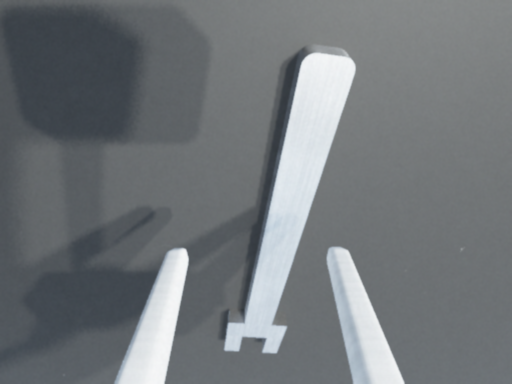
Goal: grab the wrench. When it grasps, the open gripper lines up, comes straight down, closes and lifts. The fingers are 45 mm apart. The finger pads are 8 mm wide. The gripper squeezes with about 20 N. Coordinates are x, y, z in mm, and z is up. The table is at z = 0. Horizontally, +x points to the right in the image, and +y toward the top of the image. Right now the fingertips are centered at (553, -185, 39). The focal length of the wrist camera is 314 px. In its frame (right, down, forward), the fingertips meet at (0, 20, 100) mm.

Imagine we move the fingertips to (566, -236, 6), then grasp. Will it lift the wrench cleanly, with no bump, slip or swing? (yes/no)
yes
